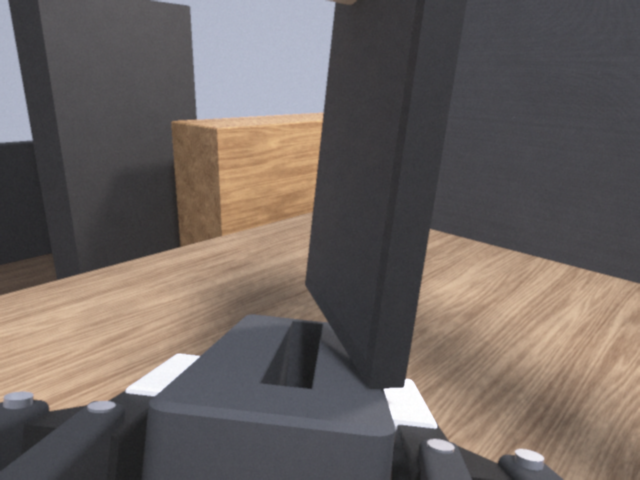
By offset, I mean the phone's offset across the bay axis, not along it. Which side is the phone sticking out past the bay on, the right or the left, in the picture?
right
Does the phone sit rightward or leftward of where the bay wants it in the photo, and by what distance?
Rightward, 11.4 mm
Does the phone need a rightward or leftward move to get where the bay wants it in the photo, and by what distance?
Leftward, 11.4 mm
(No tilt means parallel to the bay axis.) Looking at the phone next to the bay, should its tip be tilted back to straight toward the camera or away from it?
Its tip should be tilted back toward the camera.
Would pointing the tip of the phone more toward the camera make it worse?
No
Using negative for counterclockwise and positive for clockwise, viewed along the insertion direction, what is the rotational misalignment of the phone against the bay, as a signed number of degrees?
-17°
